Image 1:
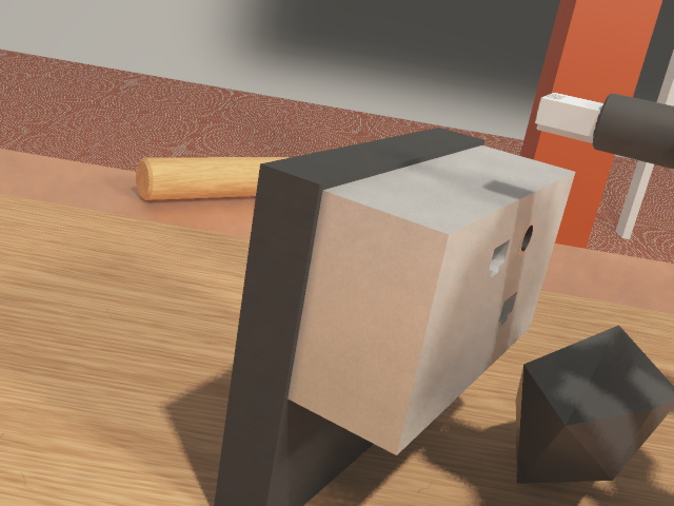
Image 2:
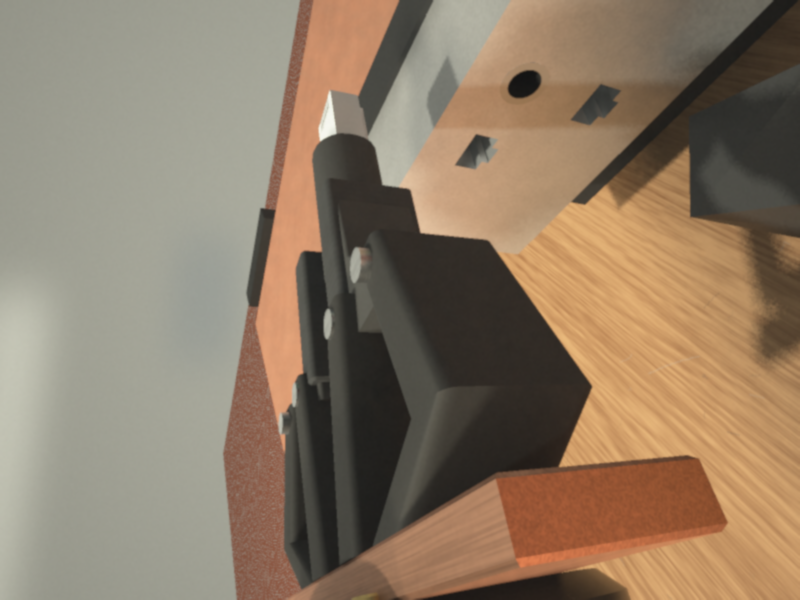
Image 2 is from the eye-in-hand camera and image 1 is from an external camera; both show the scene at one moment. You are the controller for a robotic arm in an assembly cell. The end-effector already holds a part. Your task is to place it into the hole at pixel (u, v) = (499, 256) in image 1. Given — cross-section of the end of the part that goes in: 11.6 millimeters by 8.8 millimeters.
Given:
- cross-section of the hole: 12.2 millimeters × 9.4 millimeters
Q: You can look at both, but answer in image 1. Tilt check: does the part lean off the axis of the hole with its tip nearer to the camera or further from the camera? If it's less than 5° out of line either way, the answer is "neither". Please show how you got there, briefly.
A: If it were straight, the part would be seen about 74° from end-on
It's seen about 76° from end-on
Its rear end leans 76 - 74 = 2° further from the camera, so its tip points nearer to the camera
So: neither

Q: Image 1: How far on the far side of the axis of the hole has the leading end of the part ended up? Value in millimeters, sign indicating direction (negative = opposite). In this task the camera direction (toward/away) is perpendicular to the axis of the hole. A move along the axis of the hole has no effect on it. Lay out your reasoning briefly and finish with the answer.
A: Image 1: tip at (544, 107), hole at (499, 256)
Image 2: tip at (337, 111), hole at (475, 152)
Let g be the gap along the axis, d the offset away from image 1's camera, and s the offset downward in image 1
s ≈ -41.0 mm
In image 1 it looks -2.4 mm out along the axis: 0.96 g + 0.26 d + 0.03 s = -2.4
In image 2 it looks -28.4 mm across the axis (right is positive): 0.83 d + 0.56 s = -28.4
Solving: g = 0.6 mm, d = -6.6 mm
So: -6.6

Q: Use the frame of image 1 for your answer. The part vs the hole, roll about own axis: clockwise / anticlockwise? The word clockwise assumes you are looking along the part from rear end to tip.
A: anticlockwise

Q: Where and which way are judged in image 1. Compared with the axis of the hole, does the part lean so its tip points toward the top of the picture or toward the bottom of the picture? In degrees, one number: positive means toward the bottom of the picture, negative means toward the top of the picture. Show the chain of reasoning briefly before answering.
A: Tip at (544, 107)
30 mm back along its center line: (664, 135)
If it were straight, that would be at (663, 136)
The difference has a component of 2.2 px toward the top of the picture
At about 4.26 px/mm, that's 2.2 / 4.26 = 0.5 mm
Its rear end leans asin(0.5 / 30) = 1° that way, so its tip points toward the bottom of the picture
So: 1
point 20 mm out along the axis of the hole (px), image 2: (493, 208)
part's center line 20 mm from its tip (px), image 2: (346, 171)
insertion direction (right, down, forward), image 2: [-0.16, -0.86, 0.49]
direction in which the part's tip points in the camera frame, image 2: [-0.17, -0.84, 0.52]
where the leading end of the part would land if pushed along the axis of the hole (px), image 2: (337, 110)
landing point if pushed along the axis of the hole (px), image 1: (542, 107)

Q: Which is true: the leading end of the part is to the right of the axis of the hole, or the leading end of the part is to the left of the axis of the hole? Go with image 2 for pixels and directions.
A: left

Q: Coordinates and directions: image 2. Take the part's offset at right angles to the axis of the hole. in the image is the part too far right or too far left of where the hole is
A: too far left
